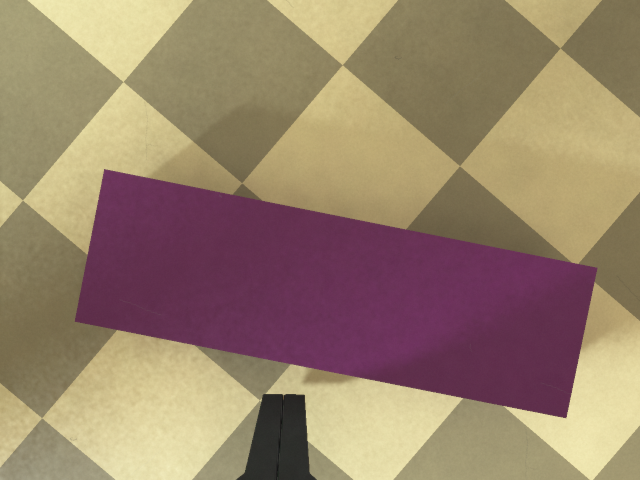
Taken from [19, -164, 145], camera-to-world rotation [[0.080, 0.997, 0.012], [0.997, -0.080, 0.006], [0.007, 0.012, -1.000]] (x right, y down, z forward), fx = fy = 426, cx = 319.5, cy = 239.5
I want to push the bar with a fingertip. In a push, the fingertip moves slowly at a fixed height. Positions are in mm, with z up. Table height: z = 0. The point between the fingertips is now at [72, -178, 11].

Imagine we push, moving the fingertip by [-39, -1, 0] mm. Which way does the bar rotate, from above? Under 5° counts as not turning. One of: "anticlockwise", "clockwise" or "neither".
clockwise
